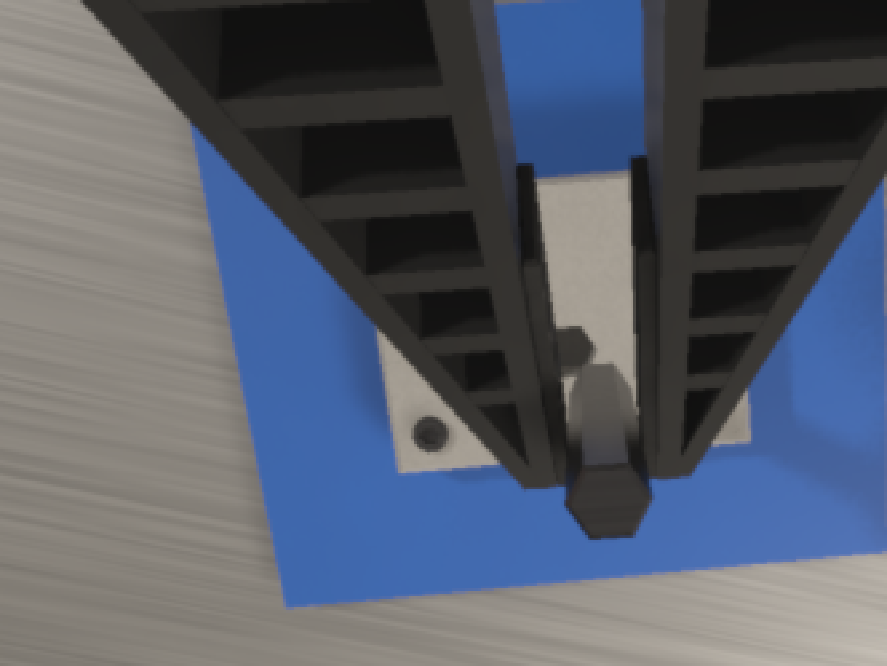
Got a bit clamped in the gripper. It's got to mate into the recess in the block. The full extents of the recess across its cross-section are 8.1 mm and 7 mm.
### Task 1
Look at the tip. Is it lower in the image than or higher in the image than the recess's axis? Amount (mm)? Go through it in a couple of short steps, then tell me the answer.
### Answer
Tip at (600, 390), recess at (569, 352)
Gap along the axis ≈ 22.6 mm
Pushed straight in, it lands at (597, 358)
Its miss has a component of 6.4 px down in the image
Scale that way ≈ 7.24 px/mm
Offset = 6.4 / 7.24 = 0.9 mm
So: lower, 0.9 mm

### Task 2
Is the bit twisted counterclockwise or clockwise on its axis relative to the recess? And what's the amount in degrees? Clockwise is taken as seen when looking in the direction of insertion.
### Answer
clockwise, 1°

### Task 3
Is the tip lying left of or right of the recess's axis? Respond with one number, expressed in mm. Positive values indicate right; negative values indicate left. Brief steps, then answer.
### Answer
Tip at (600, 390), recess at (569, 352)
Gap along the axis ≈ 22.6 mm
Pushed straight in, it lands at (597, 358)
Its miss has a component of 28.4 px right
Scale that way ≈ 7.22 px/mm
Offset = 28.4 / 7.22 = 3.9 mm
So: 3.9
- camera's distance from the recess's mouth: 17.4 cm
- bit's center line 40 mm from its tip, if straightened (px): (606, 474)
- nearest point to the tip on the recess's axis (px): (567, 383)
